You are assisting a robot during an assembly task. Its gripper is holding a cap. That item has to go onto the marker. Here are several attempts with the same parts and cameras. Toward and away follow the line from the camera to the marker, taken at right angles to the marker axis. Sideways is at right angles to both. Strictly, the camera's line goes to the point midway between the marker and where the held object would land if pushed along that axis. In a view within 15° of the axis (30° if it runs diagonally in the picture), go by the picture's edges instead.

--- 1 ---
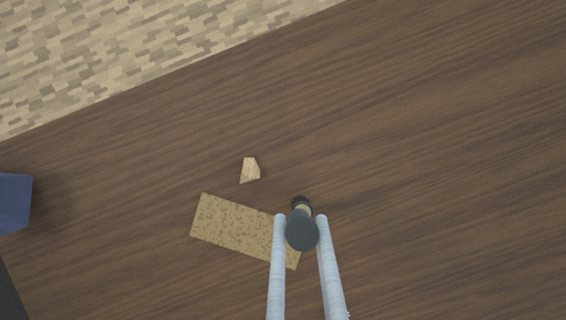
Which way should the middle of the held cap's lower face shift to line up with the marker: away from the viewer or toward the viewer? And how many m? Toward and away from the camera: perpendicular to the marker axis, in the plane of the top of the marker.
0.001 m away
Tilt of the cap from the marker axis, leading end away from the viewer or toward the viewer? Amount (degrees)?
11° away
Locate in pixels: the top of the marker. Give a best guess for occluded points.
(303, 218)
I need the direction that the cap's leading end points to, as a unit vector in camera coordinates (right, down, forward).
[0.03, 0.15, 0.99]
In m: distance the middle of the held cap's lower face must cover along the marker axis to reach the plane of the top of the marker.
0.005 m

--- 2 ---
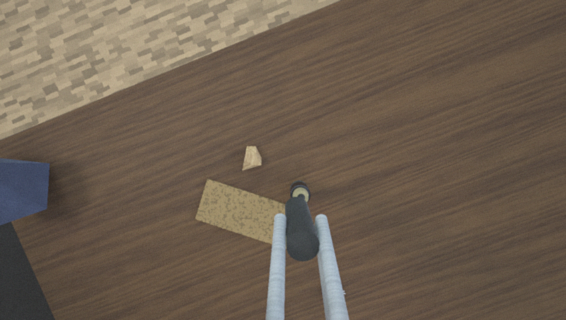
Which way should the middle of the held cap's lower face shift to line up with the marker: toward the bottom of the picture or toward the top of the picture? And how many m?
0.001 m up
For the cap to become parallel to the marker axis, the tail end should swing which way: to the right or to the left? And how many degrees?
2° left
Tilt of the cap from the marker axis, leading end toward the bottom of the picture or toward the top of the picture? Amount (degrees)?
7° up
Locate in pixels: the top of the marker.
(301, 199)
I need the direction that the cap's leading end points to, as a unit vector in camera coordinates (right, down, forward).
[-0.01, -0.17, 0.99]
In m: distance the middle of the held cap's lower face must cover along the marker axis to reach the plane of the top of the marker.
Can't tell exactly from nearly end-on: probably 0.008 to 0.027 m. A look from the side would help.

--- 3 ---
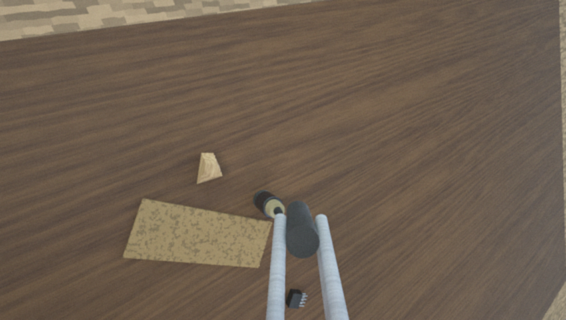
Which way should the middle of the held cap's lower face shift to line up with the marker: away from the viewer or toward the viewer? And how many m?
0.006 m toward
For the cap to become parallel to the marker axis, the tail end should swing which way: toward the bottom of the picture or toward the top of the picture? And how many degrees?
14° up
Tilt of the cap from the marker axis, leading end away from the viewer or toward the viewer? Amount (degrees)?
22° away
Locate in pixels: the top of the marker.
(280, 213)
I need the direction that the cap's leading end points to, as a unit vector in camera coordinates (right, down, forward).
[0.02, -0.05, 1.00]
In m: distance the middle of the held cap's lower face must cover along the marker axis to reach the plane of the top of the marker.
0.009 m

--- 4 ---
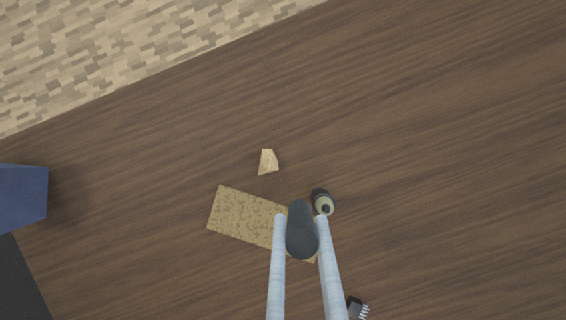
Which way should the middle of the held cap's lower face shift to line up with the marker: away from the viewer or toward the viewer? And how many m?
0.007 m away
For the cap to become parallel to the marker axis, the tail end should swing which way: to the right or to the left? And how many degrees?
2° right
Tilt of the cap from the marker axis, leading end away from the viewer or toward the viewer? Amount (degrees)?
1° toward
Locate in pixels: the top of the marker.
(327, 210)
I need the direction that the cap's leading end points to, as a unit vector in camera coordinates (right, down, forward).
[0.06, -0.11, 0.99]
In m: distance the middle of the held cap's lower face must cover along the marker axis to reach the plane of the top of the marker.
0.000 m

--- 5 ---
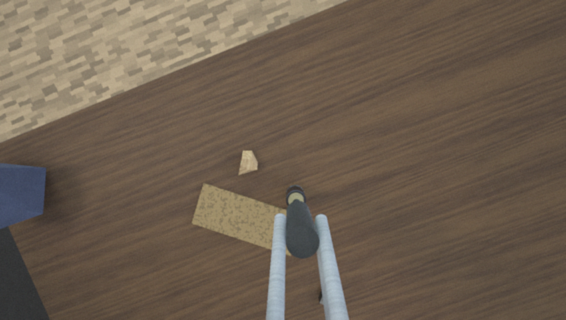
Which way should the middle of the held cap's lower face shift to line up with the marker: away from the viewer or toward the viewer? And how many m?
0.000 m
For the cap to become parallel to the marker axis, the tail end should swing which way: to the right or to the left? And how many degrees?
0°
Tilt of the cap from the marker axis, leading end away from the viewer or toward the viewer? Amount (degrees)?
0°
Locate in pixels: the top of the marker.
(296, 204)
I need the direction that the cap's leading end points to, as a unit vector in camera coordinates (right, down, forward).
[0.02, -0.05, 1.00]
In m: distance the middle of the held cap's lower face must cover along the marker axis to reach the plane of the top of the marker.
Can't tell exactly at this size: probably 0.008 to 0.026 m. A closer look would settle it.

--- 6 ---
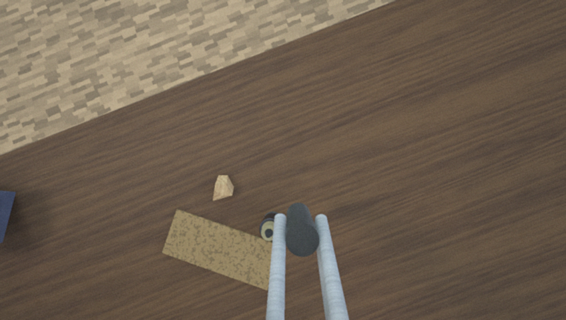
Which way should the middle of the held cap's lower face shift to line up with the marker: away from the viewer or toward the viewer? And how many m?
0.021 m away
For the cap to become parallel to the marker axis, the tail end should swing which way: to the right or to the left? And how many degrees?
0°
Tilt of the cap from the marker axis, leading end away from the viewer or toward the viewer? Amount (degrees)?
2° toward
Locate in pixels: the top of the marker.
(268, 235)
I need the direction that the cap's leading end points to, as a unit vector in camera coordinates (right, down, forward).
[0.03, 0.00, 1.00]
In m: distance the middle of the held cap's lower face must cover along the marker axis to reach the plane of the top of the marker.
0.007 m

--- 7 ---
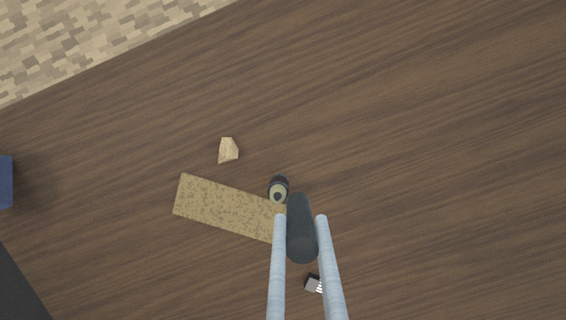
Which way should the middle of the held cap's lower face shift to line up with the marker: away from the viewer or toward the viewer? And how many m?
0.001 m away
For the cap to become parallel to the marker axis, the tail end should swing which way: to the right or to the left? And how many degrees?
0°
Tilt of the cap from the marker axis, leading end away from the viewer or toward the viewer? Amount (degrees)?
8° toward
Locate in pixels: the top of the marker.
(277, 198)
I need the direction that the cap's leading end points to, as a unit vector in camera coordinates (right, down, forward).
[0.02, -0.31, 0.95]
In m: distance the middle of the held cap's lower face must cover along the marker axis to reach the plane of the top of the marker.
0.008 m

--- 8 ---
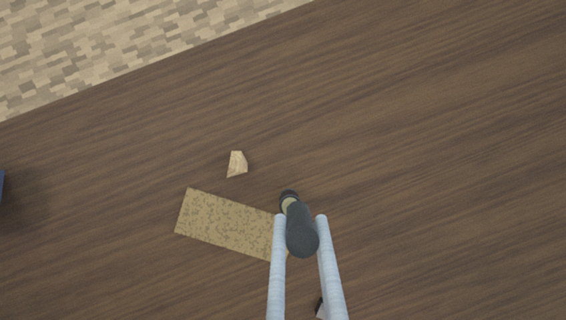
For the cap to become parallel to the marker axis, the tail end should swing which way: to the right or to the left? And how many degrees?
2° right
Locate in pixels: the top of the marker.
(291, 211)
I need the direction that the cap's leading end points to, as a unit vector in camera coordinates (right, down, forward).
[0.02, -0.05, 1.00]
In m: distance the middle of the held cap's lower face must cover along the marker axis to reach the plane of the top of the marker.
0.001 m
